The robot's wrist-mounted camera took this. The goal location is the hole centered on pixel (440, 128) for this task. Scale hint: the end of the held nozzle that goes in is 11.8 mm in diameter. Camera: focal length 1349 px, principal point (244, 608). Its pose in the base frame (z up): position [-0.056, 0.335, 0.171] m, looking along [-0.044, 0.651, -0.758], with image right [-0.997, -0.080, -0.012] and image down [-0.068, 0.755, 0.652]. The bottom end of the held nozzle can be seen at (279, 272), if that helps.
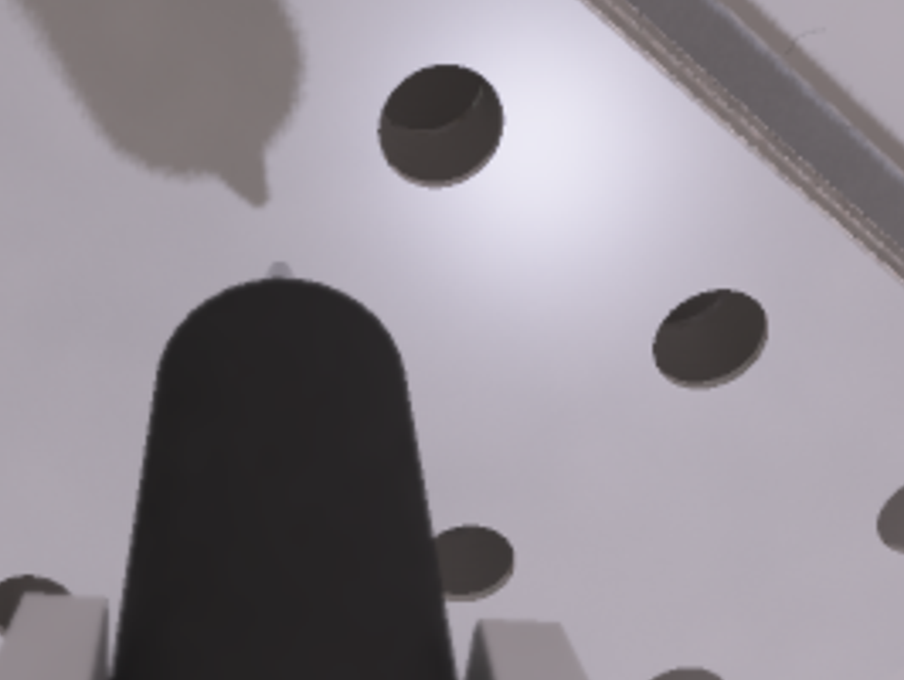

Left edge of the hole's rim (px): (378, 138)
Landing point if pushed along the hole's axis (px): (278, 230)
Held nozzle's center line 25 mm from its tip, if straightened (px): (281, 407)
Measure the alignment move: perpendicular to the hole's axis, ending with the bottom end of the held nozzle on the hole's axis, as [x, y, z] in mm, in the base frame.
[-15.0, -12.2, 0.0]
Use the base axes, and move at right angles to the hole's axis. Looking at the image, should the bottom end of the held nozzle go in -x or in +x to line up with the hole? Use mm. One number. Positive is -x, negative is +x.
15
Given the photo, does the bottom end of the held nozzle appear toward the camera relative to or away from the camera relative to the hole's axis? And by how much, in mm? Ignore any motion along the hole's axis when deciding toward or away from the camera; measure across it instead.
Away, 8 mm
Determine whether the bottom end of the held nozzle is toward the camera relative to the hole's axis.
No
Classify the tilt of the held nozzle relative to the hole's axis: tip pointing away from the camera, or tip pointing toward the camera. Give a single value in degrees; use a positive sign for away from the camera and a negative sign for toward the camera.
4.2
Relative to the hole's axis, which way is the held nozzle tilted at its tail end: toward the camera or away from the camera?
Toward
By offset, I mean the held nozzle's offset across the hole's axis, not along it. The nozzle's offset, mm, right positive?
-18 mm
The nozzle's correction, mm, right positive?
18 mm
